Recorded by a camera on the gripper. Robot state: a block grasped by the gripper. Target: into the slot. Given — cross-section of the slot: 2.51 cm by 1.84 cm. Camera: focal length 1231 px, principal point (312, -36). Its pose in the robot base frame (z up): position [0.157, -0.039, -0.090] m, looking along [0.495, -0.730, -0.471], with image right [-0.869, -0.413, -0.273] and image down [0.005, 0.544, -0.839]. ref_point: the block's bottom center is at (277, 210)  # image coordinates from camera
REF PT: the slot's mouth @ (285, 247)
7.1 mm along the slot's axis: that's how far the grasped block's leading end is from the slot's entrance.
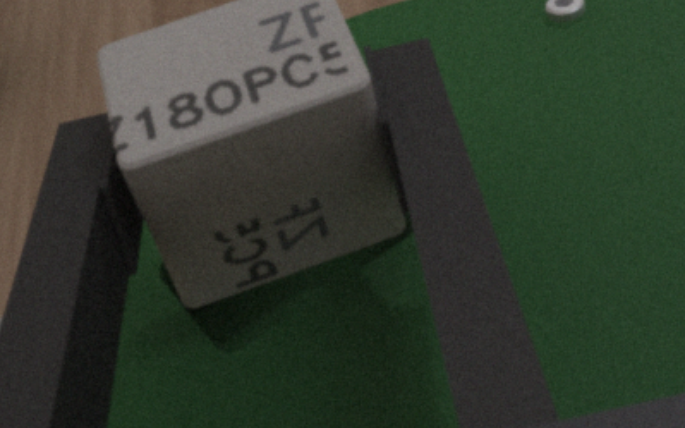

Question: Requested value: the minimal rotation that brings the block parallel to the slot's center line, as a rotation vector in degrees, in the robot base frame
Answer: [8, 9, 0]
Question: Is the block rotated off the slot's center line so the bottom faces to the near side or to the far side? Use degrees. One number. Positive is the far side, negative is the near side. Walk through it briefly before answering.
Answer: If it were straight, the block would be seen about 52° from end-on
It's seen about 40° from end-on
Its rear end leans 52 - 40 = 12° to the near side, so its bottom points to the far side
=> +12
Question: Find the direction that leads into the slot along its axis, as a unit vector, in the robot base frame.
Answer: [0.00, 0.00, -1.00]
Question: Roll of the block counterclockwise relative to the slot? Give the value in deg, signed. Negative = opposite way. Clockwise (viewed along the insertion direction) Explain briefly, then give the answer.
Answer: Across its bottom, its midline runs from (174, 247) to (380, 174)
Matched to the slot, that would run from (186, 272) to (364, 151)
So it's rolled about 18° clockwise
=> -18
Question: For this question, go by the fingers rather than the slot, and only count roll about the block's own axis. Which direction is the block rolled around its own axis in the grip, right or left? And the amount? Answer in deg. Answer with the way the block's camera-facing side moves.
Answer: right, 8°
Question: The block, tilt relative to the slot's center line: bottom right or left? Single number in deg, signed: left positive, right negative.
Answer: +1
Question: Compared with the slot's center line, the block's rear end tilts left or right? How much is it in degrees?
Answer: right, 1°
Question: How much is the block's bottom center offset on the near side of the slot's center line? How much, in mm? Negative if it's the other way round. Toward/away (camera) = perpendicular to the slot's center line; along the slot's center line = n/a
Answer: +2.5
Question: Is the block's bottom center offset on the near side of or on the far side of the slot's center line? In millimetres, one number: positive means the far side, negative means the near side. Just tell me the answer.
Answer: -2.5
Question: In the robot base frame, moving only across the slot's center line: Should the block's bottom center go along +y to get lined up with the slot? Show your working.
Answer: Move right ≈ -0.7 mm, along [-0.76, -0.65, 0.00]
Move to the far side ≈ 2.5 mm, along [0.65, -0.76, 0.00]
y: -0.7 × -0.65 + 2.5 × -0.76 = -1.4 mm
=> no
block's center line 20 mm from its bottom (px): (232, 80)
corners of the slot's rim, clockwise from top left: (152, 268), (335, 153), (424, 225), (225, 359)
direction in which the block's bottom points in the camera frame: [0.20, 0.74, 0.64]
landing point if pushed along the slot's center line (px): (296, 259)
